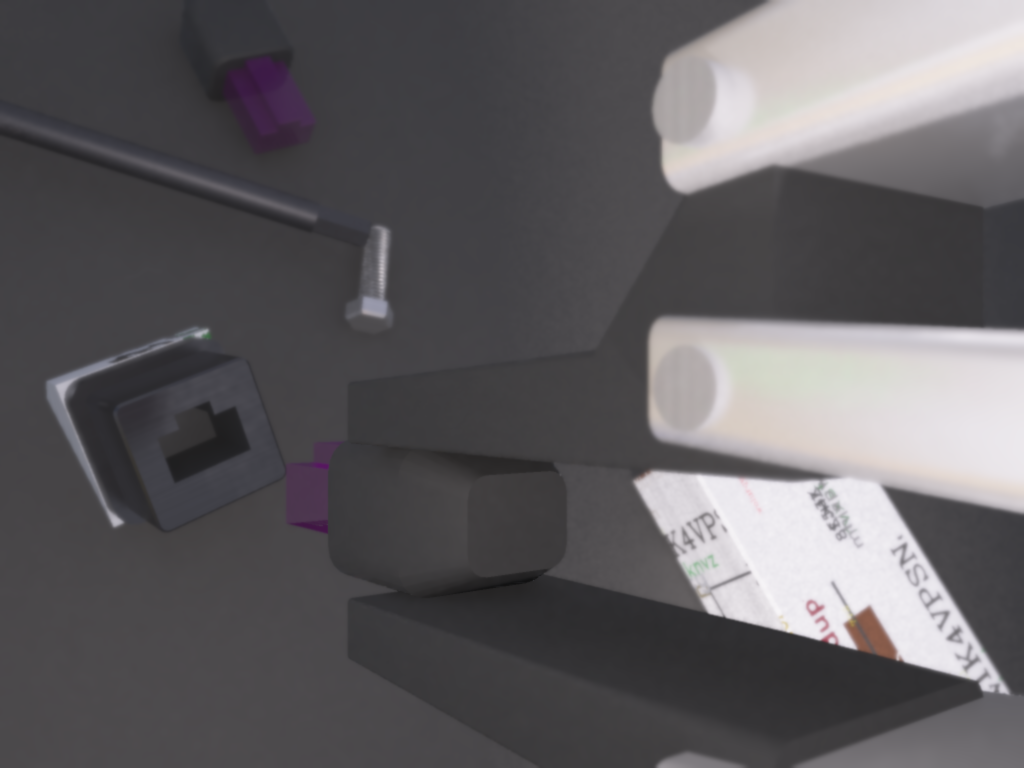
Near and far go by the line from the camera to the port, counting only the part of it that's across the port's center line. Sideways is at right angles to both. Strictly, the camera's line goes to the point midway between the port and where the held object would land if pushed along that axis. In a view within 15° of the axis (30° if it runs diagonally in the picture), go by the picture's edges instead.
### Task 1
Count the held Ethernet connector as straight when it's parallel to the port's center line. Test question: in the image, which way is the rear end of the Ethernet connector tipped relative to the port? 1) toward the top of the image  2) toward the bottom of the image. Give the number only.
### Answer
1
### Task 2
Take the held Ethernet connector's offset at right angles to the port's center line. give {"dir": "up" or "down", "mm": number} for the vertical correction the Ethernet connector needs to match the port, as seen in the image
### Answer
{"dir": "down", "mm": 1}
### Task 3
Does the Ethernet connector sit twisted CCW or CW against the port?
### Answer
It sits twisted 22° CW.
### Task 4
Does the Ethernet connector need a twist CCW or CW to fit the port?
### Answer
It needs a 22° twist CCW.
